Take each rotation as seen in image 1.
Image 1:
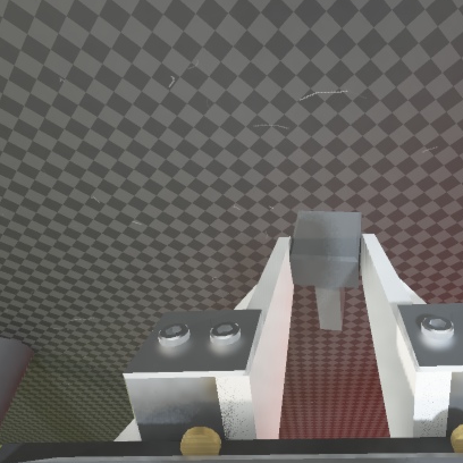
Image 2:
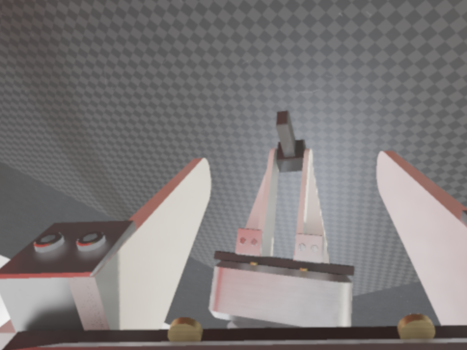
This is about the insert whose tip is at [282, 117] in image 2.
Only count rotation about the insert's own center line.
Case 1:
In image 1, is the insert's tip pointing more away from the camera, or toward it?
Away
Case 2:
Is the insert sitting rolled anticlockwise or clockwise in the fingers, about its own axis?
Clockwise
